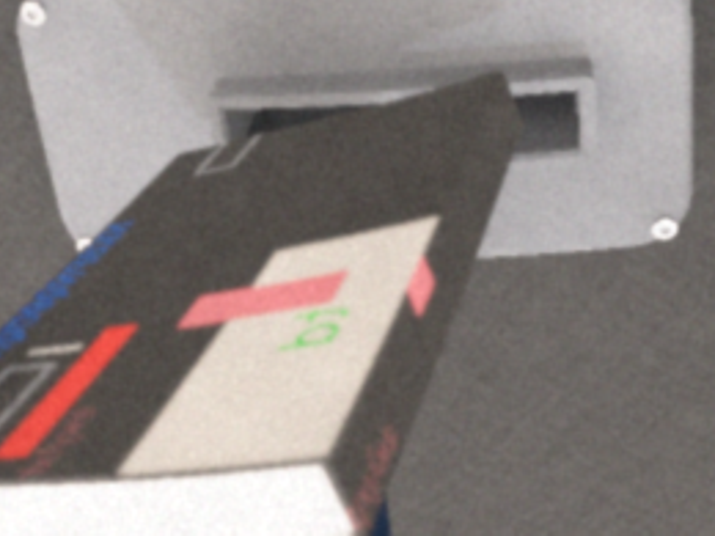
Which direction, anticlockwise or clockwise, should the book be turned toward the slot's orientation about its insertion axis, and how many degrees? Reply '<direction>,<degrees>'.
clockwise,16
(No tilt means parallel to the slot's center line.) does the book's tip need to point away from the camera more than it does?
no
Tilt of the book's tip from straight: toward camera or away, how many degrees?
Away, 5°
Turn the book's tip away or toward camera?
toward
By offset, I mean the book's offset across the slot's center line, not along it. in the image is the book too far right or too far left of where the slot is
too far left
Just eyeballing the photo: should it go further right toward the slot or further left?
It should go further right.
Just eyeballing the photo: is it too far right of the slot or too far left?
It's too far left.
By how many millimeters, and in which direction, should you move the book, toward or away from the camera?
3 mm away from the camera
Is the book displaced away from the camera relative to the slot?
No
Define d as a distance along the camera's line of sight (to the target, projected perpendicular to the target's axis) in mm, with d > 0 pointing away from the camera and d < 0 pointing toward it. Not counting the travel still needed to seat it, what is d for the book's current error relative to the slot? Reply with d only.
-3
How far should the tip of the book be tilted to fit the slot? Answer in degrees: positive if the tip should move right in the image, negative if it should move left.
-10°
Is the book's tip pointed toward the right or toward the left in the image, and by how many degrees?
Toward the right, 10°
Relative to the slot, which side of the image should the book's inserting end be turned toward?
Left
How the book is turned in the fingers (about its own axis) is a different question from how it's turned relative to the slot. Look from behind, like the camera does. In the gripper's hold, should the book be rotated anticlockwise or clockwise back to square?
It should be rotated clockwise by 23 degrees.
